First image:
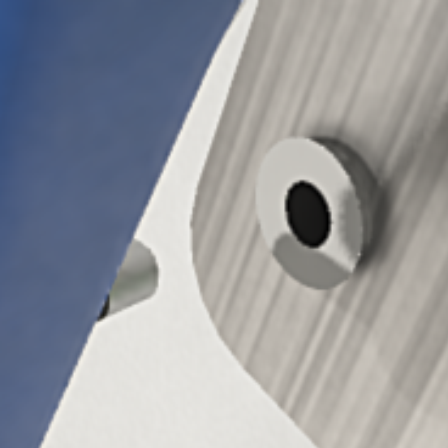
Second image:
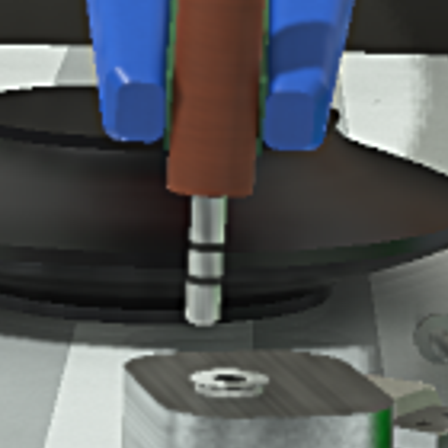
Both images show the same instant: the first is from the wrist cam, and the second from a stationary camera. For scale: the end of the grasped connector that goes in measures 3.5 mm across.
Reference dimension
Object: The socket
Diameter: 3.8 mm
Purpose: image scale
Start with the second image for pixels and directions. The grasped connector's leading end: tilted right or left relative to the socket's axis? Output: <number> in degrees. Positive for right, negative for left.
-2
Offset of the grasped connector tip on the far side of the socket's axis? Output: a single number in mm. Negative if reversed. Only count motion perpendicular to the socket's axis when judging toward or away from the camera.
-5.5
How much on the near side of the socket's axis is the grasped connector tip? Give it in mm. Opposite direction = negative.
5.5
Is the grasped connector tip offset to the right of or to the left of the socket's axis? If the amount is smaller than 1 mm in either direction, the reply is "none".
Left
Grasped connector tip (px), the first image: (144, 265)
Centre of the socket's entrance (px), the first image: (308, 214)
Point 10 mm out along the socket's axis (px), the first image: (172, 269)
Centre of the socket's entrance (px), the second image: (229, 378)
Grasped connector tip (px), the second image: (202, 322)
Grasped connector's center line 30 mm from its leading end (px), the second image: (219, 34)
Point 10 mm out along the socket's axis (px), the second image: (232, 286)
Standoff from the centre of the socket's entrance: 7.1 mm
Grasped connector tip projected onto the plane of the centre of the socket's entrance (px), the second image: (200, 388)
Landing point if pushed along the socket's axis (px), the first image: (238, 228)
